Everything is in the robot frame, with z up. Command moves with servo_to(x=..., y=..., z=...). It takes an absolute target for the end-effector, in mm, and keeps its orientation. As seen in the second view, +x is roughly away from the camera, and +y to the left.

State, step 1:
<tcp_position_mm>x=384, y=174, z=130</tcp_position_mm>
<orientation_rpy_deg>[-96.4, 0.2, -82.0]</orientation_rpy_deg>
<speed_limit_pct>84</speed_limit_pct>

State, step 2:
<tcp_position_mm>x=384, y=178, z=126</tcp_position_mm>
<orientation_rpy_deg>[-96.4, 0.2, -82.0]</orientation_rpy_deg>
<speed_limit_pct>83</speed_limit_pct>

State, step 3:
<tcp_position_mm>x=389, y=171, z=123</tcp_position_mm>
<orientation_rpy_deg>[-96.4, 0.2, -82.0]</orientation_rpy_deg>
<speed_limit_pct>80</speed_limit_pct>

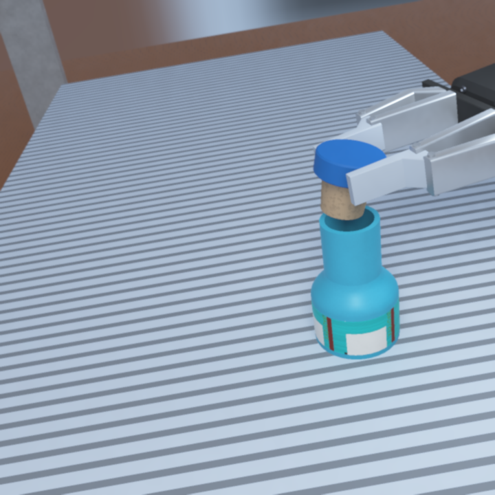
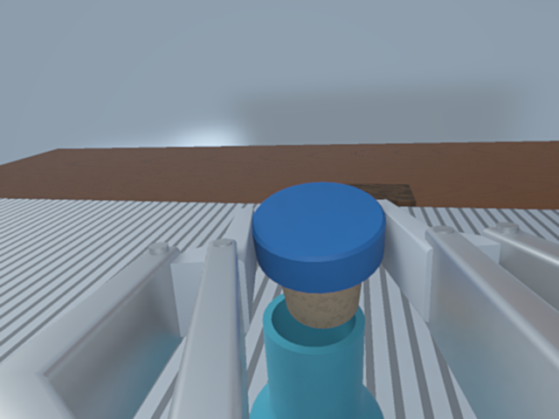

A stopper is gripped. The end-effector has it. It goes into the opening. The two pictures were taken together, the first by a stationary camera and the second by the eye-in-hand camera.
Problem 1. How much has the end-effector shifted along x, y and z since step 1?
x=5, y=-3, z=-7

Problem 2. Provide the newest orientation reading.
[-96.4, 0.2, -82.0]

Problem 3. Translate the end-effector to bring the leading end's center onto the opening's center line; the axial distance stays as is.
servo_to(x=386, y=174, z=123)
